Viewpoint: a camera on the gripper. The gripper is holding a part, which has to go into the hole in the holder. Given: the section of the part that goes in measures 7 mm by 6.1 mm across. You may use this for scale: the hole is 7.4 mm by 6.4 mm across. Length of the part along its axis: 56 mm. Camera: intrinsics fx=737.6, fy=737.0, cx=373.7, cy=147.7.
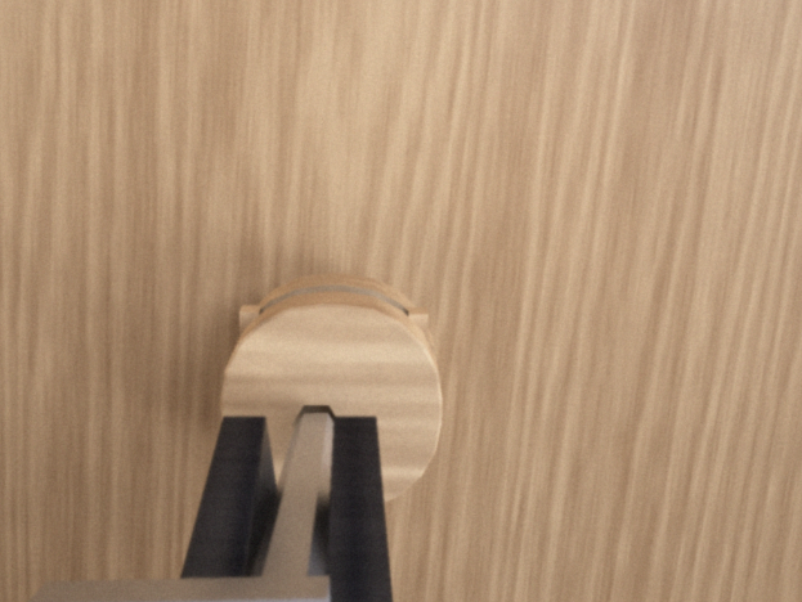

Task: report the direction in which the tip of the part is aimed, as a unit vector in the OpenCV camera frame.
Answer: [-0.03, 0.10, 0.99]

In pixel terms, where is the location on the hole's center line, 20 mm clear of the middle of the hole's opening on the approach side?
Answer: (304, 511)

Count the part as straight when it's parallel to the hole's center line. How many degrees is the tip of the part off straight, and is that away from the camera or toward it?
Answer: 15.3°, away from the camera

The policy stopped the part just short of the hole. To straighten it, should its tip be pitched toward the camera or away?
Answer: Its tip should be pitched toward the camera.

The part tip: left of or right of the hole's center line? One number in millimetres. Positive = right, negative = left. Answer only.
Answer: 0.1

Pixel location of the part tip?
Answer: (315, 433)

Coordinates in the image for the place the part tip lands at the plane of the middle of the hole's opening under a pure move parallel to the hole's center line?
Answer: (317, 425)

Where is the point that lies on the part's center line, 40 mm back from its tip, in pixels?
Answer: (294, 556)

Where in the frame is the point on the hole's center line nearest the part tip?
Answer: (315, 433)

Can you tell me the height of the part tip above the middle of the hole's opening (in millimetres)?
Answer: 2.4 mm

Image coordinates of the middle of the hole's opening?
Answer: (316, 425)

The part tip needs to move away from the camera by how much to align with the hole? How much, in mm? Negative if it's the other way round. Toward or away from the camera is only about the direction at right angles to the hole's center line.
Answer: 0.0

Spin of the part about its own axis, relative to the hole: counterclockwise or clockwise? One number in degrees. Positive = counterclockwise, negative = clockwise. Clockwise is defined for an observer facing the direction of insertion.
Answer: 0.8
